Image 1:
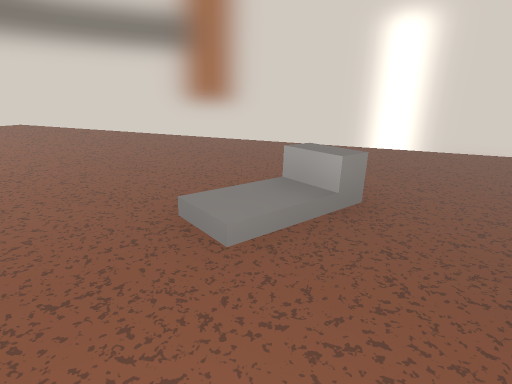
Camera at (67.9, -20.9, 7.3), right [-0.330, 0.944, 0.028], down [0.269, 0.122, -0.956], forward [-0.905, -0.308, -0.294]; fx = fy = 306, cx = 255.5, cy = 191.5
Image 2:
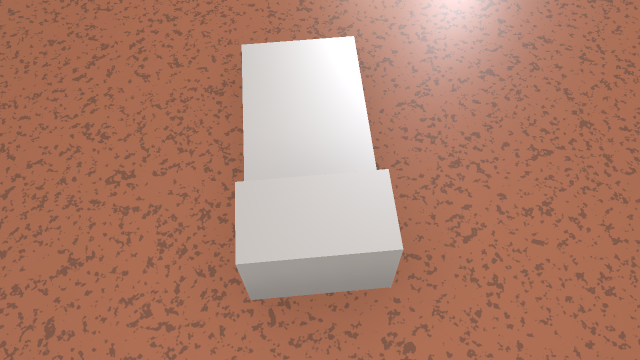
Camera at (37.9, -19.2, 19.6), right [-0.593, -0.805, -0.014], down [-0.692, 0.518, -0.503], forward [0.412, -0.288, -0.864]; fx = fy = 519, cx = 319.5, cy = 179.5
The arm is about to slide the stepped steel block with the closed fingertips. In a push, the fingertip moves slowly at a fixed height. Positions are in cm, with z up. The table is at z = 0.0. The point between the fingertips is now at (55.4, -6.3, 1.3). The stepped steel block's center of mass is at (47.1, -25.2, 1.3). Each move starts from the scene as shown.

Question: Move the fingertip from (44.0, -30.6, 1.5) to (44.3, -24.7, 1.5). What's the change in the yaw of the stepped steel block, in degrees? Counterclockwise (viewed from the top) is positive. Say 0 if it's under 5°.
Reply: -19

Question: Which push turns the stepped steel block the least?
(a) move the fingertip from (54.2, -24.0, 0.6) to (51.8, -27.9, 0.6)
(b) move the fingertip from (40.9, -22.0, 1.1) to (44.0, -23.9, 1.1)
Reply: (b)

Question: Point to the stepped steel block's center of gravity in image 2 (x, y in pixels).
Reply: (310, 175)
